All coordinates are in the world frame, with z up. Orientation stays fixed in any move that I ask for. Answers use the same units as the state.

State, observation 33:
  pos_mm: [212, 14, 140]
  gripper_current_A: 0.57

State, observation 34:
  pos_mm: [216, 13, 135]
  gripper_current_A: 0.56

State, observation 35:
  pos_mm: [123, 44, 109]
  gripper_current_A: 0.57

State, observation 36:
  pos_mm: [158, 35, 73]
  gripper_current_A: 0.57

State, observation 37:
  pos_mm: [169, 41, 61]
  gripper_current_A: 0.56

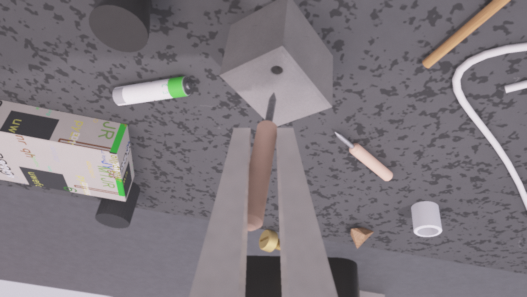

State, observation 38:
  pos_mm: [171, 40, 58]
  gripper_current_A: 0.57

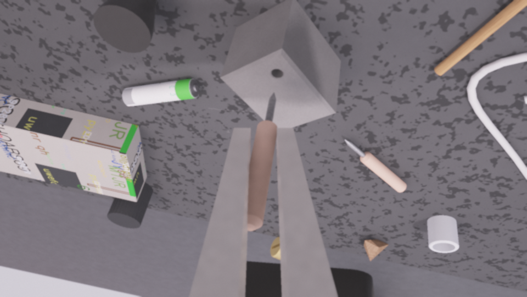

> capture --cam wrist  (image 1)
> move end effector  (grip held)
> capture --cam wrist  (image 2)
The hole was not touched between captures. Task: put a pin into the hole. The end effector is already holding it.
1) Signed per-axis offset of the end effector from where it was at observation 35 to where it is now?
[48, -4, -51]

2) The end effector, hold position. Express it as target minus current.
[0, 0, 0]

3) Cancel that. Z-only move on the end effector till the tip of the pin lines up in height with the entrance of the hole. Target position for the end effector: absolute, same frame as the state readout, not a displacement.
[171, 40, 50]
